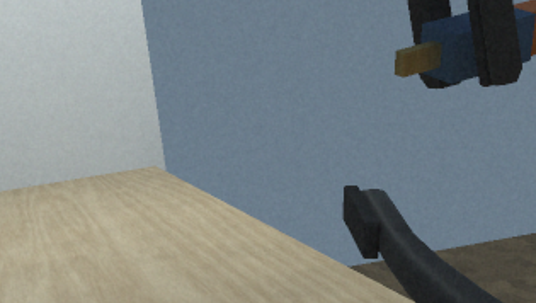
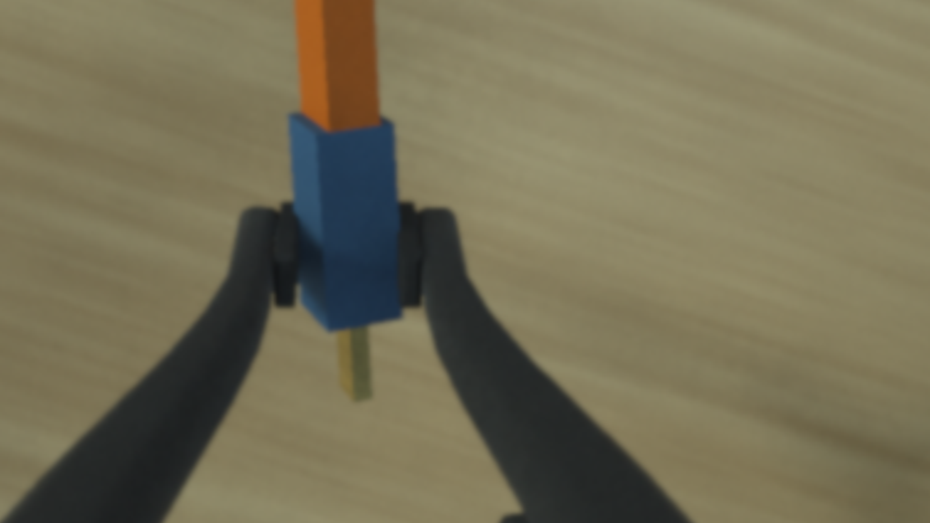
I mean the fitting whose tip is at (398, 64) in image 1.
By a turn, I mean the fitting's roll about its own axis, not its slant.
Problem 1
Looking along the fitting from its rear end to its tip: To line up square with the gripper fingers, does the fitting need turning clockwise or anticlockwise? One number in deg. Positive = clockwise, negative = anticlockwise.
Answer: 19
